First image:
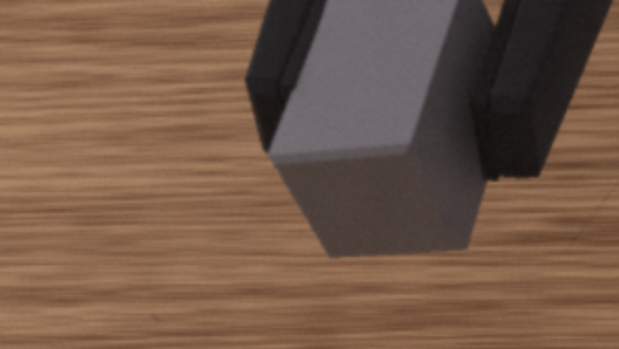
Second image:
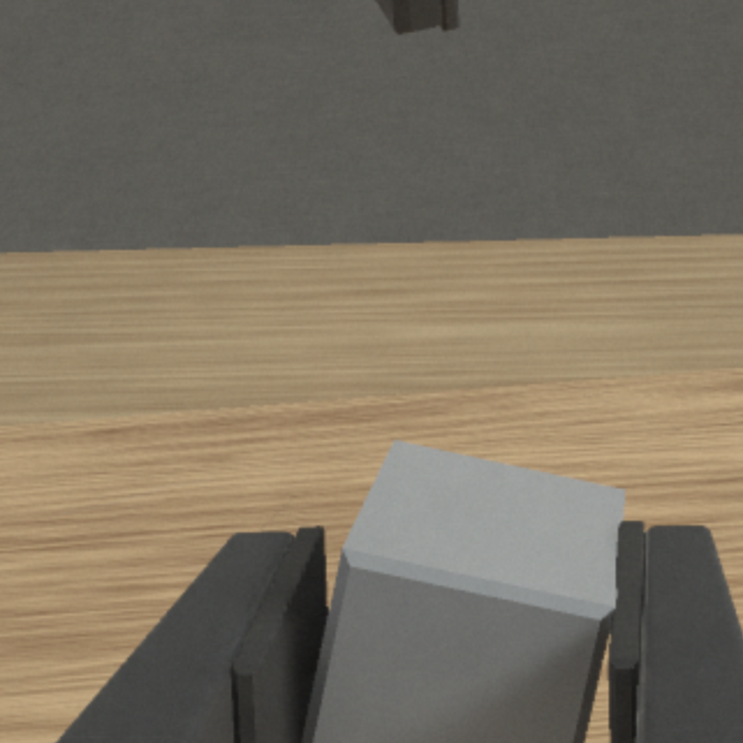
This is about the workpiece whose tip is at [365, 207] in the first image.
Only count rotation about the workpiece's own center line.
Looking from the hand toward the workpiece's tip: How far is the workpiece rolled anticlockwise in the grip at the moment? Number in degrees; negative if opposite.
-13

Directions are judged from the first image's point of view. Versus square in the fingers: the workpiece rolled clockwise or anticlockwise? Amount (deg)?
13° anticlockwise
